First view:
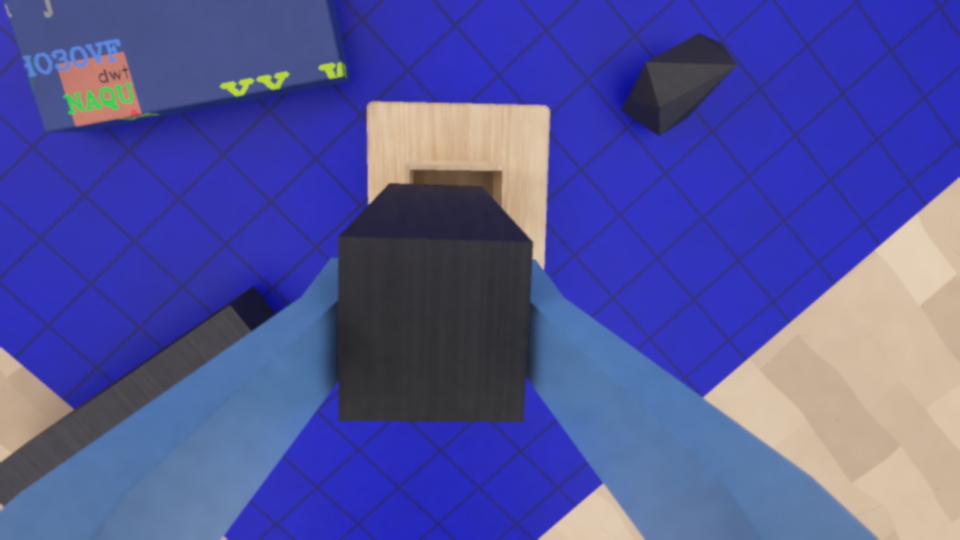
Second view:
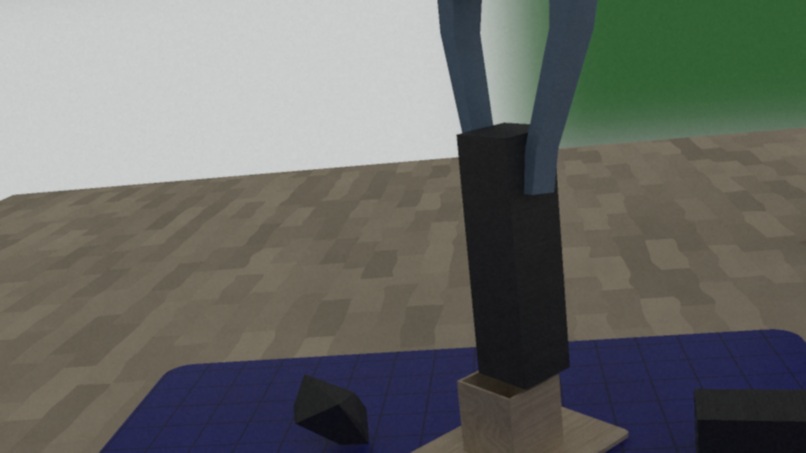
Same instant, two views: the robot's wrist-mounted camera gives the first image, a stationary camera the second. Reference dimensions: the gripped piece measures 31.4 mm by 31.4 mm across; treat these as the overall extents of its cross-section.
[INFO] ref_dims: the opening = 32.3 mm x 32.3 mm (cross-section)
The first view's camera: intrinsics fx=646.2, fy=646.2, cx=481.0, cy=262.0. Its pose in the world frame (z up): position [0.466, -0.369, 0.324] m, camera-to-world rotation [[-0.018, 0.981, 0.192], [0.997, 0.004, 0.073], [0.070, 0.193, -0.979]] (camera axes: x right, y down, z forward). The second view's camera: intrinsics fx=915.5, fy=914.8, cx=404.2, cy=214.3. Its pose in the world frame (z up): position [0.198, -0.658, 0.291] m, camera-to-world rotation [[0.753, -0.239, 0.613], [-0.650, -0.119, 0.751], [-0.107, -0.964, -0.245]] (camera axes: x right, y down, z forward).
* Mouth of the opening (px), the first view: (455, 216)
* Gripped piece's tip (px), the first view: (434, 230)
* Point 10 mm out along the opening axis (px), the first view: (456, 220)
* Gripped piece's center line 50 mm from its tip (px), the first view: (434, 256)
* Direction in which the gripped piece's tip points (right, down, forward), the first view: [-0.07, -0.19, 0.98]
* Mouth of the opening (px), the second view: (507, 377)
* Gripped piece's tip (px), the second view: (524, 369)
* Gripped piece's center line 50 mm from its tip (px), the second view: (516, 272)
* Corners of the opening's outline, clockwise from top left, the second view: (461, 380), (506, 358), (554, 374), (509, 398)
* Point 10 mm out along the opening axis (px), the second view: (506, 358)
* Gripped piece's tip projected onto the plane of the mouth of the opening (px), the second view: (524, 378)
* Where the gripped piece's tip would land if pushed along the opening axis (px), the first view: (434, 228)
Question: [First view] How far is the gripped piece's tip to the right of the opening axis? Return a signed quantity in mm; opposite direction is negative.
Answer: -7.4
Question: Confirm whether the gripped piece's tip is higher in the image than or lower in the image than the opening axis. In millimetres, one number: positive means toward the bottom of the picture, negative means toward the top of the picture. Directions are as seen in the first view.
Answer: 4.2
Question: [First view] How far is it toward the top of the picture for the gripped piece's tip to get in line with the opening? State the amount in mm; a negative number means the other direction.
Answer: 4.2
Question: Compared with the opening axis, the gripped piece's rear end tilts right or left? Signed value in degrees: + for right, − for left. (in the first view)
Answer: 0.0
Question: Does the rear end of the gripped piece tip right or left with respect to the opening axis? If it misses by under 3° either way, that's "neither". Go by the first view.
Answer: neither
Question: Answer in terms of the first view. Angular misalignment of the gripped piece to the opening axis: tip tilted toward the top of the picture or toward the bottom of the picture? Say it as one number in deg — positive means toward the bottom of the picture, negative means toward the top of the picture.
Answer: 0.0
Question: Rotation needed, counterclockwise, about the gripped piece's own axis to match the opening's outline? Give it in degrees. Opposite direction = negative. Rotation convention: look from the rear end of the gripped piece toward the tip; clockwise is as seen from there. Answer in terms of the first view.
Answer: 1.2
